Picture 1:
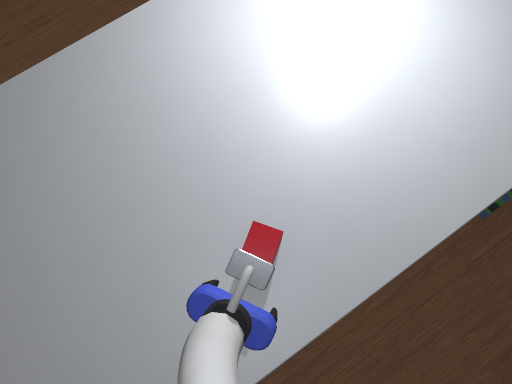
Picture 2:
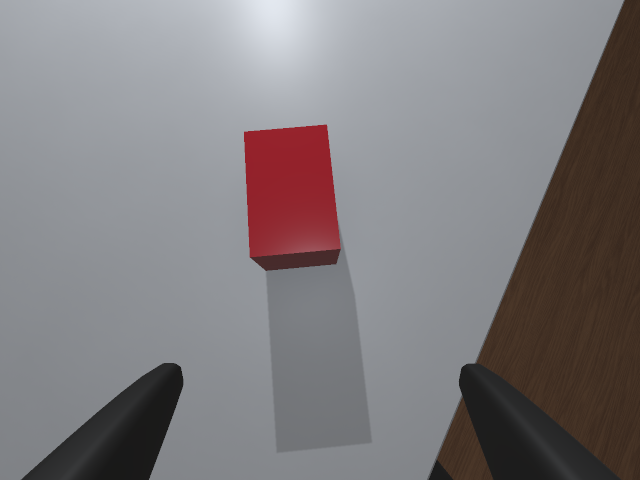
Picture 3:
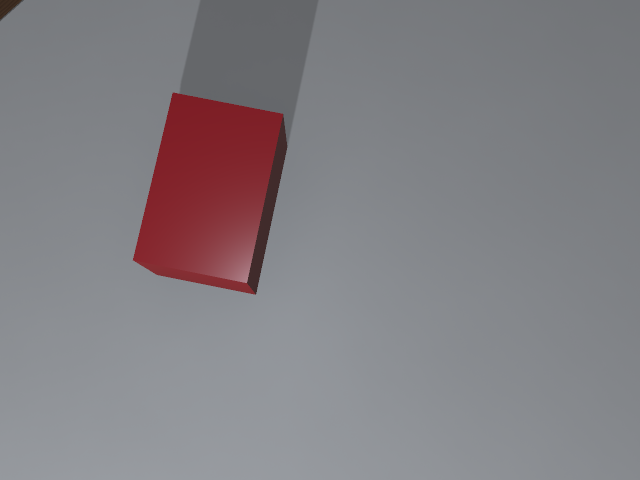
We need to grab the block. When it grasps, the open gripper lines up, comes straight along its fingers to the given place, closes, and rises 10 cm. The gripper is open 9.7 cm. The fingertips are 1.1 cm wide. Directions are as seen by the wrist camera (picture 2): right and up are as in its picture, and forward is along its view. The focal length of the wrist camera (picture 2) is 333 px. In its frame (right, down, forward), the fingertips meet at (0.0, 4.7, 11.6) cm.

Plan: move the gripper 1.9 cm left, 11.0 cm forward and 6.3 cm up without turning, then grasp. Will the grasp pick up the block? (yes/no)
yes

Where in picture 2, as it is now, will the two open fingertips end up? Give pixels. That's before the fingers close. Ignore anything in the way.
(221, 216) and (363, 216)

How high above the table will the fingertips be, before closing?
6.6 cm
